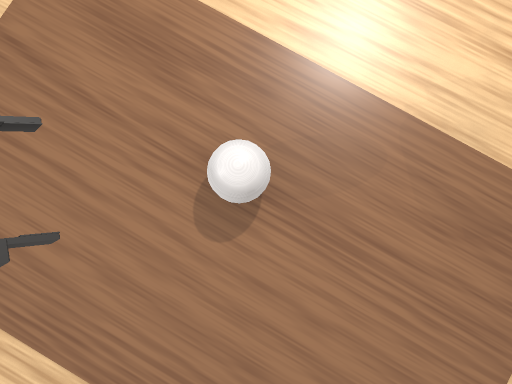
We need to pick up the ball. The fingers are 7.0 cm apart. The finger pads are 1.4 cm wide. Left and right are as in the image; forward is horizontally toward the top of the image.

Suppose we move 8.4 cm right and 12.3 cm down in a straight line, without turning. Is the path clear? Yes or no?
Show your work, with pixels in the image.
Path of the gripper's tip: (47, 180) to (197, 210)
Height above the table: 11.8 cm to -0.5 cm
After 13.7 cm, a finger hits the table at (192, 252).
Answer: No
